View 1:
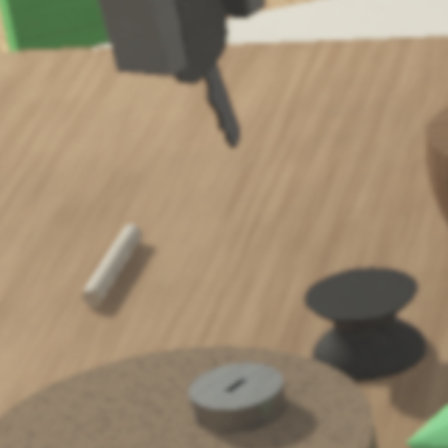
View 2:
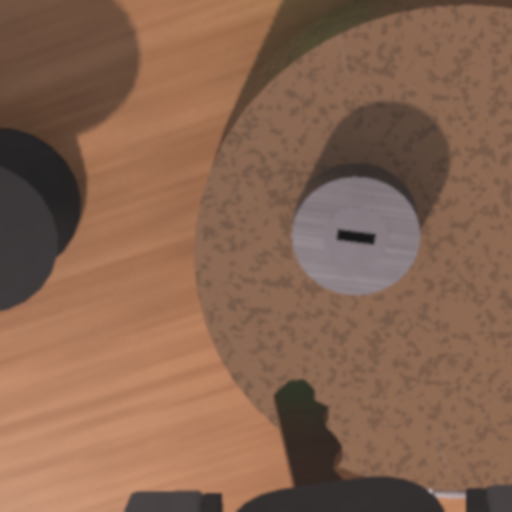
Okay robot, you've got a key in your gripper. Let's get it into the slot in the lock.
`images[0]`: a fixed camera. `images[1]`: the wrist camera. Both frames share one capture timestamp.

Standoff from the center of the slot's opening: 70.1 mm
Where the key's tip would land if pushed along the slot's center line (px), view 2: [312, 201]
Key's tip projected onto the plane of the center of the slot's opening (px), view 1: [275, 374]
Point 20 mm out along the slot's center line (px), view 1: [224, 323]
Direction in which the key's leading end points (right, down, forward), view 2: [-0.19, -0.31, 0.93]

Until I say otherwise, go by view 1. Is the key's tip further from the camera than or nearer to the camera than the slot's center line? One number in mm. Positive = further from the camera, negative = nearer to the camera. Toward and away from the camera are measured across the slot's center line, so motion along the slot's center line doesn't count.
2.9

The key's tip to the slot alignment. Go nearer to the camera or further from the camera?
Nearer
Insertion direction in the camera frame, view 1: [0.05, 0.82, 0.57]
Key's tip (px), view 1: [234, 145]

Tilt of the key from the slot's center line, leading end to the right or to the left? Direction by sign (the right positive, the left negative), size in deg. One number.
8.3

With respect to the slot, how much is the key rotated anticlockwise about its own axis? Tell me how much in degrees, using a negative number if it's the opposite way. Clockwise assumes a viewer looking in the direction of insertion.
9.1
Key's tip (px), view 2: [296, 385]
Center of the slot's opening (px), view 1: [235, 385]

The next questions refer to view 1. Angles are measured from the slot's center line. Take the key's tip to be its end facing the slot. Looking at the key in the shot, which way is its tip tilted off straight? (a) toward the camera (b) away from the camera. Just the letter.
b

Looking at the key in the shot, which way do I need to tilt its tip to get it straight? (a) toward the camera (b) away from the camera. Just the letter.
a
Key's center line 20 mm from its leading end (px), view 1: [212, 81]

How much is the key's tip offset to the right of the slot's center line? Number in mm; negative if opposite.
11.5

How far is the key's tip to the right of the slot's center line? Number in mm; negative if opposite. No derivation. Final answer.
11.5
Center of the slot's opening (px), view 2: [356, 236]
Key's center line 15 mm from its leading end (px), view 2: [313, 448]

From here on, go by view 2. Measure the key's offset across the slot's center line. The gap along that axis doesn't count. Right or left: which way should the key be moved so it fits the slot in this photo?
right

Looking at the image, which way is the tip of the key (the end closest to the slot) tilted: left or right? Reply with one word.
left
